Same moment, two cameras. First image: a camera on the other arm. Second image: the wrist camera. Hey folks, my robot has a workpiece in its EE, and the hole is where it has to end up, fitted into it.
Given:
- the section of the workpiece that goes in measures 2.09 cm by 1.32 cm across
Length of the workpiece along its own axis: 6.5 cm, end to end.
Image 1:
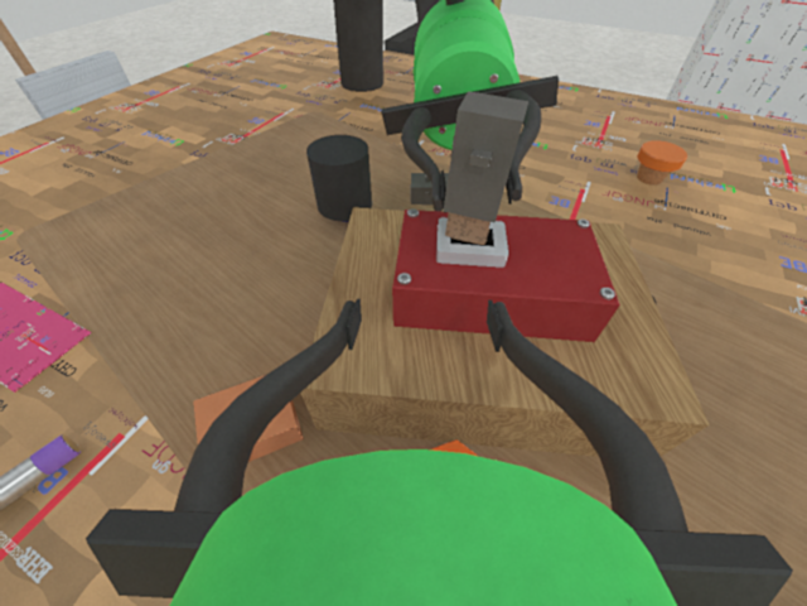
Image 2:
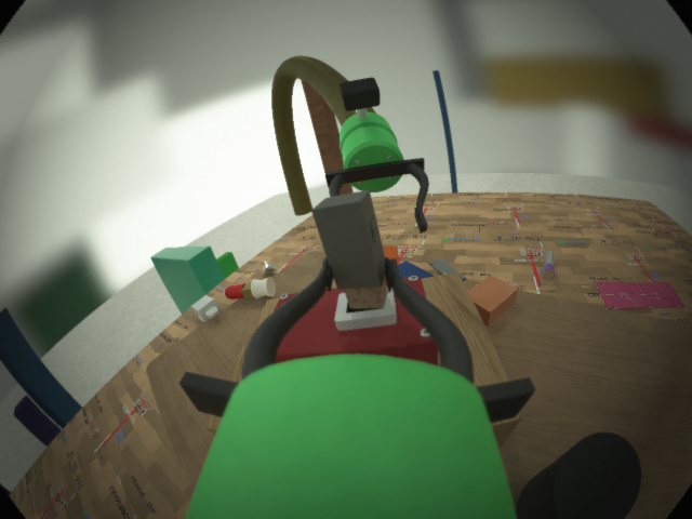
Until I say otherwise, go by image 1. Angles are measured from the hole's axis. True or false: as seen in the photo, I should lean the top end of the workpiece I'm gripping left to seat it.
True

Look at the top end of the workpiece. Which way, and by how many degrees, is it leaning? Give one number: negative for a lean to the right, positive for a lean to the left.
-2.0°

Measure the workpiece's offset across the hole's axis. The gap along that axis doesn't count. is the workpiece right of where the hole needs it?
no

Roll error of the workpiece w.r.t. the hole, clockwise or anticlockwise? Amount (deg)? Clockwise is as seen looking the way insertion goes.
Clockwise, 12.6°

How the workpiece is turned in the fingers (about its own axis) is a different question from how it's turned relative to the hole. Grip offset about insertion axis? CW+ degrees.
+14.5°

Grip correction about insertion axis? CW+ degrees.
-14.5°

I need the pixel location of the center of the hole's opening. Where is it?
x=472, y=236

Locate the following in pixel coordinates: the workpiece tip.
x=466, y=233

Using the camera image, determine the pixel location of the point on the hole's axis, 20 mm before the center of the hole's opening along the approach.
x=477, y=203

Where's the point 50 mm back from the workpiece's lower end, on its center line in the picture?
x=486, y=141

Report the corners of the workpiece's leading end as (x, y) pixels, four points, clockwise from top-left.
x=451, y=222, x=487, y=230, x=483, y=245, x=445, y=236

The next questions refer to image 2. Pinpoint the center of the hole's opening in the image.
x=365, y=303

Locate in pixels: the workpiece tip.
x=369, y=301

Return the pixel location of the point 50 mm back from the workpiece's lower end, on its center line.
x=348, y=225

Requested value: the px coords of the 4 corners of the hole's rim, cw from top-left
x=348, y=298, x=382, y=293, x=382, y=307, x=347, y=312

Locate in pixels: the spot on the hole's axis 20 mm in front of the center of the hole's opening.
x=358, y=275

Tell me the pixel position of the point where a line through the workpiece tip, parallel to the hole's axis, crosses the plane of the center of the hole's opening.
x=369, y=303

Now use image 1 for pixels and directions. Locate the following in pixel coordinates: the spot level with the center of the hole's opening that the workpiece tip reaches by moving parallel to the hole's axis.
x=466, y=234
